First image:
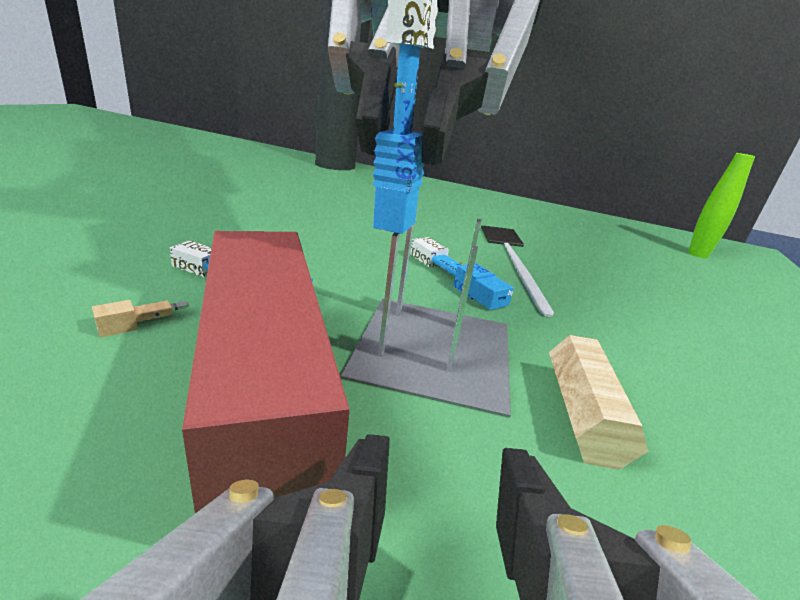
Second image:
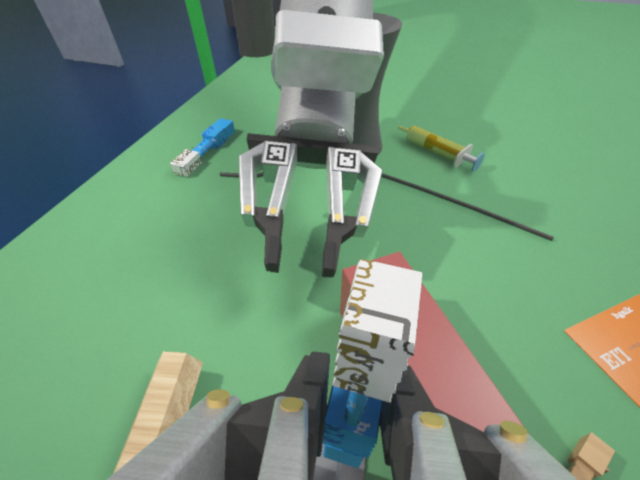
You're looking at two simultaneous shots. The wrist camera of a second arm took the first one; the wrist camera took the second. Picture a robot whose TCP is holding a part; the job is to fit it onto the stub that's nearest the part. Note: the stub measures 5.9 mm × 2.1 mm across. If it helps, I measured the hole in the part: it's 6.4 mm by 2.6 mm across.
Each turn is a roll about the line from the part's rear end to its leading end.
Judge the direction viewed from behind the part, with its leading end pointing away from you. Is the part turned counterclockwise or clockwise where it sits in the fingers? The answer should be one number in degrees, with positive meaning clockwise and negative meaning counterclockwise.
9
